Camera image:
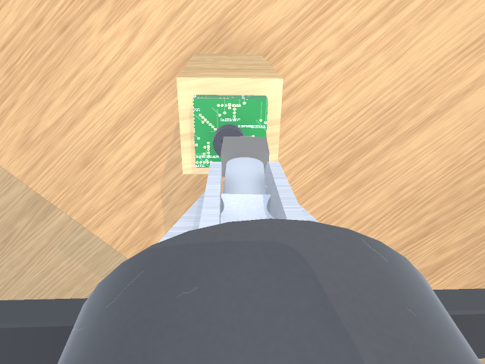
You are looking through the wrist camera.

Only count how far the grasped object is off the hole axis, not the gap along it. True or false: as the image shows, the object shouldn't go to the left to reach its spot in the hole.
False
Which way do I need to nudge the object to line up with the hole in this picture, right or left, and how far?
Left, 7.3 mm
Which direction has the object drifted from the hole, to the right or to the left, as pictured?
It has drifted to the right.
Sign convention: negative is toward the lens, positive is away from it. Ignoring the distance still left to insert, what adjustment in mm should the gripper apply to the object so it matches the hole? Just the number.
4.1
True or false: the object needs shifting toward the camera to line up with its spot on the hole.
False
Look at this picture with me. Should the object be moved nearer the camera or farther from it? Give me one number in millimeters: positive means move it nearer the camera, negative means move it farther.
-4.1 mm
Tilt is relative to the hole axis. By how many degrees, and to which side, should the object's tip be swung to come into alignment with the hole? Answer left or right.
3 degrees, left
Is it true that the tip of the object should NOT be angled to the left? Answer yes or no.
no
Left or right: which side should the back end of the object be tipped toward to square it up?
Right
